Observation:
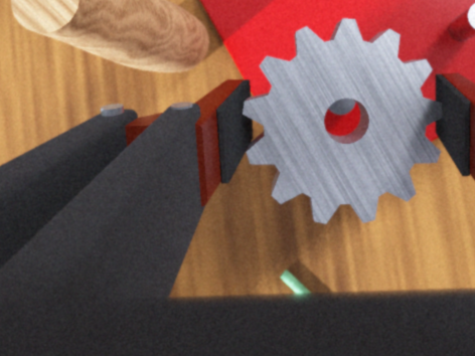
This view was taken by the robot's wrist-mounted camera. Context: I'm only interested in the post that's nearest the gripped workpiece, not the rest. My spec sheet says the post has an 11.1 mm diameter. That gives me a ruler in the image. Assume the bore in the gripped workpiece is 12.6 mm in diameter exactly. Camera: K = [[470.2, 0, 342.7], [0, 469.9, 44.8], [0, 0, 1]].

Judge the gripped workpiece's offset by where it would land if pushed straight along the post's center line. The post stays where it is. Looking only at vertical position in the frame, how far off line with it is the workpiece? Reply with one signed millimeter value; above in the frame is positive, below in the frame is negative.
-5 mm
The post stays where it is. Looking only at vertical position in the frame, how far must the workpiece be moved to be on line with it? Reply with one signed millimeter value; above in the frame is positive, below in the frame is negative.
+5 mm
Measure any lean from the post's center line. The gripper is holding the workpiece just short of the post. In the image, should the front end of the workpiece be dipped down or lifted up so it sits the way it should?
down
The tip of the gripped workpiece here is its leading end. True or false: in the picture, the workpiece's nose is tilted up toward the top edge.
True
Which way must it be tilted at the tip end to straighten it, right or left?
right
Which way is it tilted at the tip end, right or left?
left
